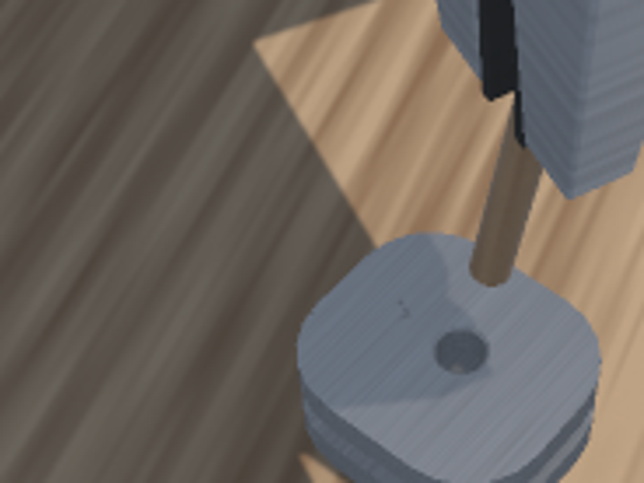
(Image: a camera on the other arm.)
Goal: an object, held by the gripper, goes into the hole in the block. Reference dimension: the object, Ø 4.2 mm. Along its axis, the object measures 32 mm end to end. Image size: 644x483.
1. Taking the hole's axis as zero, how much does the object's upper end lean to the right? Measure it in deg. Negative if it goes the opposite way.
8

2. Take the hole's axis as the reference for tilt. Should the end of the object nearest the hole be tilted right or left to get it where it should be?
right

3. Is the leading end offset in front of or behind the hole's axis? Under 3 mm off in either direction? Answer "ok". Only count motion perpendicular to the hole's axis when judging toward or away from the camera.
ok

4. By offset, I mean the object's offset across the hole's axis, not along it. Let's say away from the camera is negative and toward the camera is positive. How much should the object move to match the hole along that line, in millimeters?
+1.1 mm

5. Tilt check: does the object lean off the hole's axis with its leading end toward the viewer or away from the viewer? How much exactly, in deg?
Away, 1°

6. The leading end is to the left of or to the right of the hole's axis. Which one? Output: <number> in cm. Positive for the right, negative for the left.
0.27
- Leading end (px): [490, 268]
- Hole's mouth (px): [461, 349]
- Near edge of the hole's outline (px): [460, 371]
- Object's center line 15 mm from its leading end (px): [517, 174]
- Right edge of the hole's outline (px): [486, 350]
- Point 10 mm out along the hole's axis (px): [462, 294]
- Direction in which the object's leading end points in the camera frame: [-0.13, 0.51, 0.85]
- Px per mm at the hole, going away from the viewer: 8.1
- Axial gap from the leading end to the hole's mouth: 1.29 cm
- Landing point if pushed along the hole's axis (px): [487, 341]
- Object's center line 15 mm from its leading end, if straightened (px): [494, 170]
